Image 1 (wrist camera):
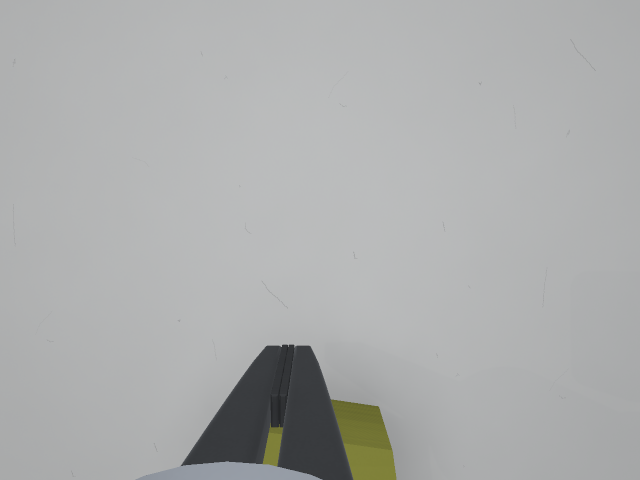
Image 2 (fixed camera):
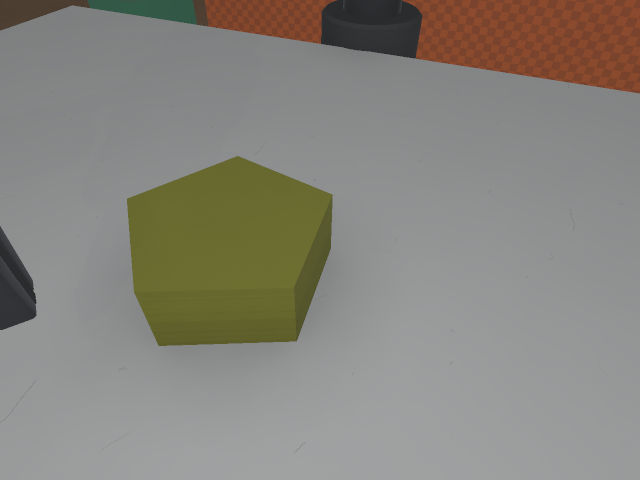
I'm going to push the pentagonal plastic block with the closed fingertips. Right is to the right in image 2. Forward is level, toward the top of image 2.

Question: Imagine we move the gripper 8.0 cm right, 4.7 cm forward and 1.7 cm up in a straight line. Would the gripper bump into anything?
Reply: No.
